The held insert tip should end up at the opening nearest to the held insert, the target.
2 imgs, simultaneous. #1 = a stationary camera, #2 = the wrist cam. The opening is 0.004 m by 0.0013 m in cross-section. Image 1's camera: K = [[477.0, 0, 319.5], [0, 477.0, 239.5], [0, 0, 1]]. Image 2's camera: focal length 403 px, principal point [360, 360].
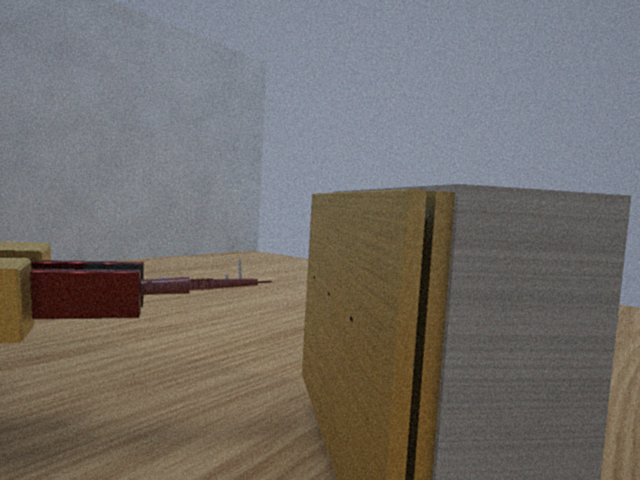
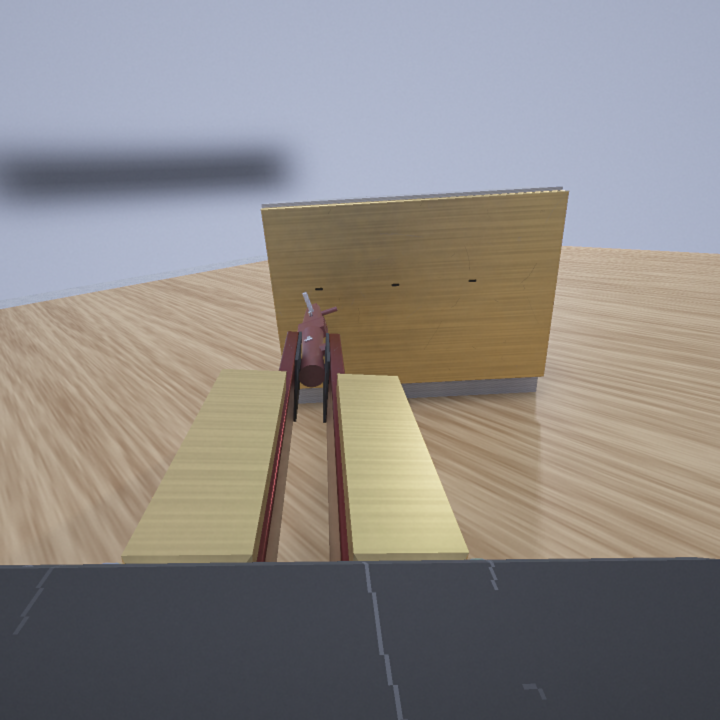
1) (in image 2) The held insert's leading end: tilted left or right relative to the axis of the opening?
left
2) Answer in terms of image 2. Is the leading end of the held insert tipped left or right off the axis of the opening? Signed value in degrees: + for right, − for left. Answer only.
-6
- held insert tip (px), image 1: [271, 281]
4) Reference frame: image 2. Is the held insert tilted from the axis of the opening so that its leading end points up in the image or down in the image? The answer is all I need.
up
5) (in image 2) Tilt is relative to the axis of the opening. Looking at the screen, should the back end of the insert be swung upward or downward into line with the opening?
upward
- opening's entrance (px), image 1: [314, 277]
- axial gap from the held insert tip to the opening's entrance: 19.3 mm
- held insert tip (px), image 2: [313, 305]
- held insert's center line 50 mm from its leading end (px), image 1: [153, 286]
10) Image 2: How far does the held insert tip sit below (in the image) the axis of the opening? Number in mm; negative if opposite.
2.7
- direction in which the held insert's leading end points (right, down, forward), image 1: [0.97, -0.02, 0.25]
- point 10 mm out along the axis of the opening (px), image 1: [292, 276]
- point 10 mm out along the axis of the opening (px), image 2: [317, 294]
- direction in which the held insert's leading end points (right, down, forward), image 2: [-0.10, -0.44, 0.89]
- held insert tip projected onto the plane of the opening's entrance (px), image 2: [317, 294]
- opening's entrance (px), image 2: [318, 289]
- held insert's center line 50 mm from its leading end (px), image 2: [312, 352]
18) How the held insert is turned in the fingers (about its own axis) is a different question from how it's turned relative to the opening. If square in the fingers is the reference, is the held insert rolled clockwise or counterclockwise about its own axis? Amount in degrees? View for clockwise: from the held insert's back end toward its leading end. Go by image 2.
Hard to tell from this view: probably between 2° clockwise and 29° counterclockwise. A closer look or another angle would help.
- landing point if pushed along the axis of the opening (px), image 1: [313, 282]
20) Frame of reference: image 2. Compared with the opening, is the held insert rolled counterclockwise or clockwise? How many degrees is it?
Hard to tell from this view: probably between 0° and 31° counterclockwise. A closer look or another angle would help.
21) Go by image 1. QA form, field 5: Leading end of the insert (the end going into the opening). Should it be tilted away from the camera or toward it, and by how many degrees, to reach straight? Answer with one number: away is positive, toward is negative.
-5°
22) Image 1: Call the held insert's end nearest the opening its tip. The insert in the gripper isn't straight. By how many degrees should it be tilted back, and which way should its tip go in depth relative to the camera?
5°, tip toward the camera
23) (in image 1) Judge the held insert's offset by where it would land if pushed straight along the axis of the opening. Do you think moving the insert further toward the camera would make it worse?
No
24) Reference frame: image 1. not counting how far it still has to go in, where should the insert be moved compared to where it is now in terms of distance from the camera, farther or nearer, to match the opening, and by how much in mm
nearer, 1.5 mm
